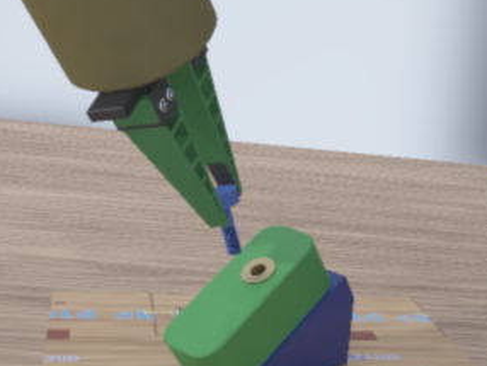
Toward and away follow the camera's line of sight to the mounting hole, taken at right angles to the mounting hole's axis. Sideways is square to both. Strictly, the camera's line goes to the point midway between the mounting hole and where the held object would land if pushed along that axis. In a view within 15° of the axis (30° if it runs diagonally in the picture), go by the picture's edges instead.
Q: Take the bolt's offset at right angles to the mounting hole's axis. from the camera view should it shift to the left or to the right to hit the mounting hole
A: to the right
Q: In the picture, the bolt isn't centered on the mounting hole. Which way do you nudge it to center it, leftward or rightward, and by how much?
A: Rightward, 6.6 mm
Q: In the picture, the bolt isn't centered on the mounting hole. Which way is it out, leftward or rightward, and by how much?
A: Leftward, 6.6 mm
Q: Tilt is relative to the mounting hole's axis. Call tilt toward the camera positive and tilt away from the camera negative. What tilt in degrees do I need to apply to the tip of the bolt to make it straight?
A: -18°
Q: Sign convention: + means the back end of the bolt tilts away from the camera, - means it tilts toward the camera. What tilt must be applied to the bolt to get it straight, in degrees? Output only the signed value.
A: -18
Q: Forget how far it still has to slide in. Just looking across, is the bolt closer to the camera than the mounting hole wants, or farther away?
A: farther away
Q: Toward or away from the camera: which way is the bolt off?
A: Away from the camera
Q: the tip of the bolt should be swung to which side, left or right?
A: right
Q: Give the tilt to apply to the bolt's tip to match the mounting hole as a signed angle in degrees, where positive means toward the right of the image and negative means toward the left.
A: +11°
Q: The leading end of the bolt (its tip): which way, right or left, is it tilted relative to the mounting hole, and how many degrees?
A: Left, 11°
